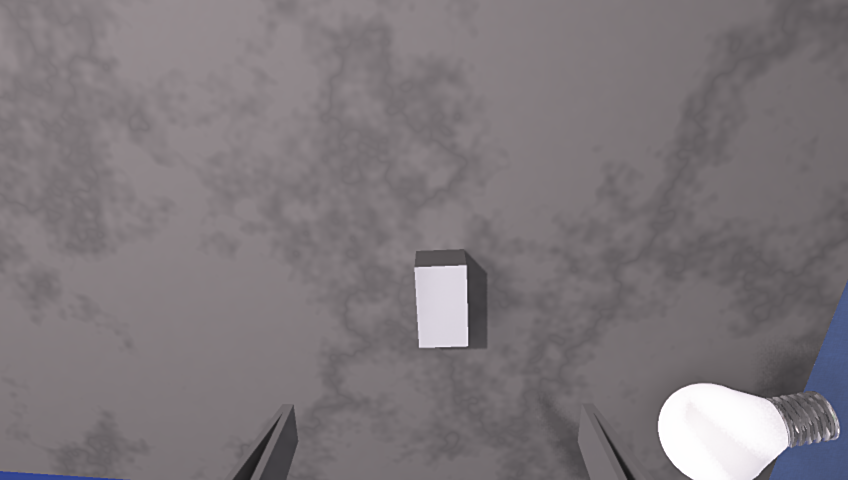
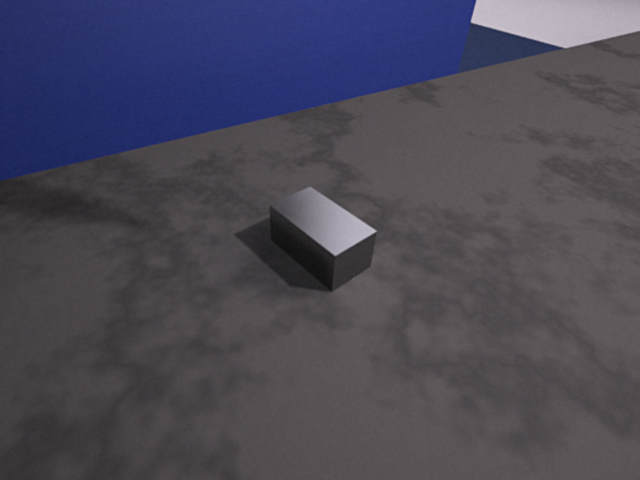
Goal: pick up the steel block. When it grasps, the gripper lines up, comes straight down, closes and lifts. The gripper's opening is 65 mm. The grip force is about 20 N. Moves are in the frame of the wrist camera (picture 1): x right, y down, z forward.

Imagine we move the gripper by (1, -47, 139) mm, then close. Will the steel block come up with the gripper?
No

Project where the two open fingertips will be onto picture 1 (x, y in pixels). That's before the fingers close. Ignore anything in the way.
(368, 230) and (497, 229)

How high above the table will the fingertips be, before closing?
7 mm

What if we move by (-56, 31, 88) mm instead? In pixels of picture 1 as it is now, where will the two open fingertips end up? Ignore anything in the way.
(213, 419) and (373, 419)

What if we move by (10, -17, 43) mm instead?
(363, 320) and (569, 319)

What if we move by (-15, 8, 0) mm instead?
(230, 457) and (513, 457)
